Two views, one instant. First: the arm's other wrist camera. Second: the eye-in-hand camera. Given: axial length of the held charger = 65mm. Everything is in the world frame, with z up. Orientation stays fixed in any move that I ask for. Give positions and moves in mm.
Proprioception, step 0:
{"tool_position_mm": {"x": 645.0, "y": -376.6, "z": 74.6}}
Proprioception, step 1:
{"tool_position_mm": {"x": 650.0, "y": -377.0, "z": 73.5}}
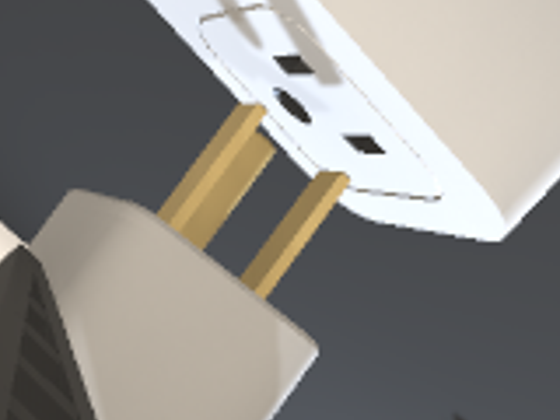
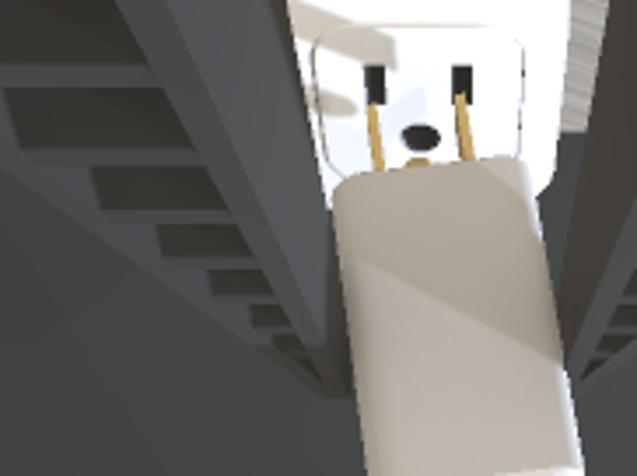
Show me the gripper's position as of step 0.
{"x": 645.0, "y": -376.6, "z": 74.6}
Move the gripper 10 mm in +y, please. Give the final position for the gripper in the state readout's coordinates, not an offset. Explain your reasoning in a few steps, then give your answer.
Now at {"x": 650.0, "y": -377.0, "z": 73.5}
Move by {"x": 0.0, "y": 10.0, "z": 0.0}
x: 650.0 + 0.0 = 650.0
y: -377.0 + 10.0 = -367.0
z: 73.5 + 0.0 = 73.5
Final answer: {"x": 650.0, "y": -367.0, "z": 73.5}
